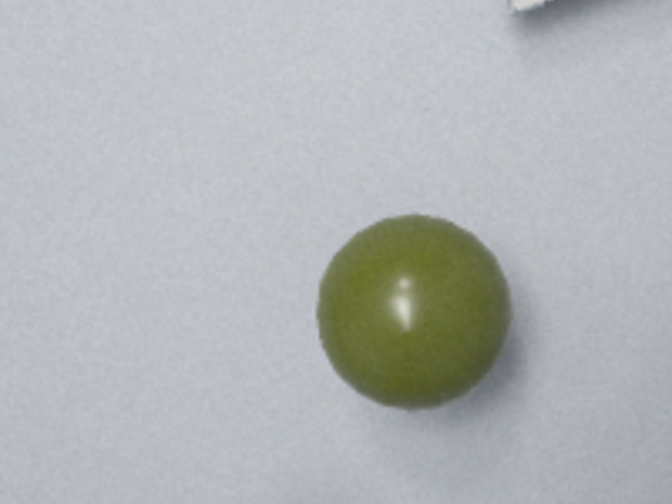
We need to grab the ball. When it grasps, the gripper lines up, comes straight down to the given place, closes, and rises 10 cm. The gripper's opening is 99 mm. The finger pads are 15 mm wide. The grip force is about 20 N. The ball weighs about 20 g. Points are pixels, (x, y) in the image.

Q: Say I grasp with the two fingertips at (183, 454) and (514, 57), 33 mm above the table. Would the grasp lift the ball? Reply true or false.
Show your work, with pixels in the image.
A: Way in: clear.
The fingers overlap it by 4 mm from their tips.
They meet a corner or a slope.
That's too steep for friction to hold.
Answer: false
